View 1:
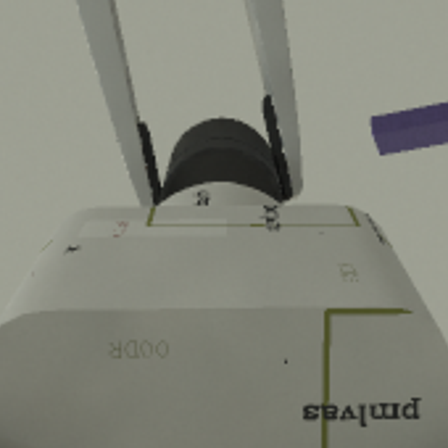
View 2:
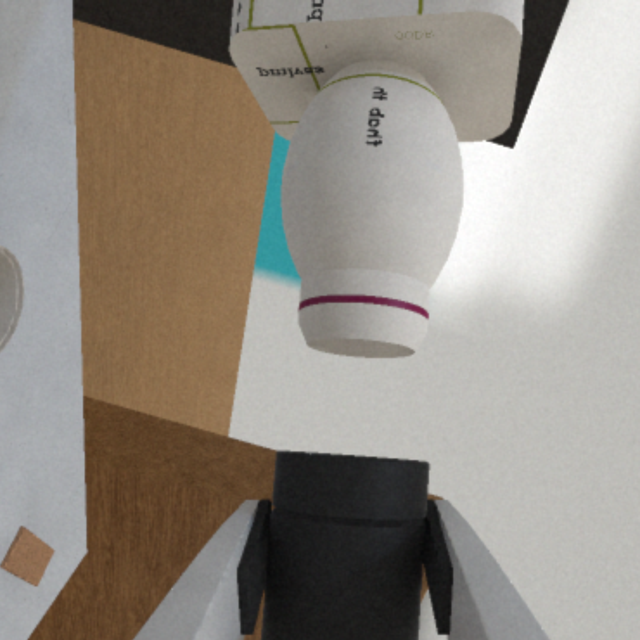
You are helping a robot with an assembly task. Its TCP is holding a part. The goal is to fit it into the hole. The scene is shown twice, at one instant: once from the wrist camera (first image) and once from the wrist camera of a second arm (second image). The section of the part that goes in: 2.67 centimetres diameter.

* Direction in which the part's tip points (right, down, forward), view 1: [-0.03, -0.29, 0.96]
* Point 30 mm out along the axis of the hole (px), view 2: [363, 311]
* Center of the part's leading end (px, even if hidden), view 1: [221, 234]
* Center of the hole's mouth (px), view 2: [353, 456]
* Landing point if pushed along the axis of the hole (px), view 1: [221, 208]
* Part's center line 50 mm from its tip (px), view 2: [378, 115]
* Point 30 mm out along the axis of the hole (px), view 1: [220, 245]
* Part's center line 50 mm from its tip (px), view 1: [219, 319]
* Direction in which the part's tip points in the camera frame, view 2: [-0.07, 1.00, -0.06]
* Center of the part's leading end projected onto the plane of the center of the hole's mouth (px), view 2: [353, 456]
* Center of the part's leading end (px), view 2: [361, 349]

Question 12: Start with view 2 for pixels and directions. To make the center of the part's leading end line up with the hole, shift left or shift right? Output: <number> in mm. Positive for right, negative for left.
0

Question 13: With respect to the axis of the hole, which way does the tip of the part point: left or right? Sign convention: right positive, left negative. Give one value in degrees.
0
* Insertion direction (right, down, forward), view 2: [-0.07, 1.00, -0.07]
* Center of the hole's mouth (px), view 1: [221, 209]

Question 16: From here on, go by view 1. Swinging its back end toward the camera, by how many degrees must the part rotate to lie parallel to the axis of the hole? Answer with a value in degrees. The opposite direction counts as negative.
0
